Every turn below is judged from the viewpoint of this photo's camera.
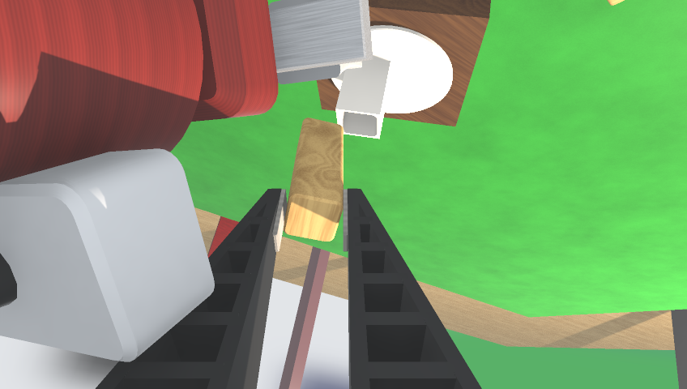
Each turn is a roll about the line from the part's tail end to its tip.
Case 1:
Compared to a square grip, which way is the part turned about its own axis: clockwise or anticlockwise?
Clockwise
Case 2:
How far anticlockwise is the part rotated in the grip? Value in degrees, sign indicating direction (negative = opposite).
-14
